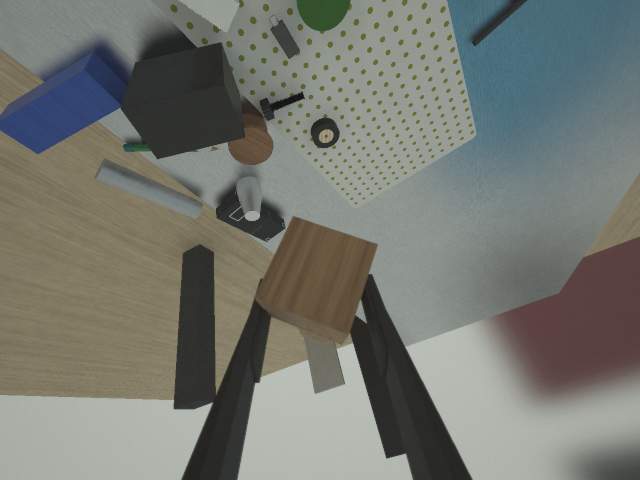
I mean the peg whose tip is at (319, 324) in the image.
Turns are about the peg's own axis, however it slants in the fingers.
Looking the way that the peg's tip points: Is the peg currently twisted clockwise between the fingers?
Yes

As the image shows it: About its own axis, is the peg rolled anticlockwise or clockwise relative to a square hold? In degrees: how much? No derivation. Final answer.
Clockwise, 23 degrees

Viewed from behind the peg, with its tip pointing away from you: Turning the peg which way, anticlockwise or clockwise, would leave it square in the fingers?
Anticlockwise

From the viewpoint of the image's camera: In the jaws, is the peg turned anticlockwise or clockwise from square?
Clockwise

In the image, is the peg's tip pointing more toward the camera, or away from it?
Away
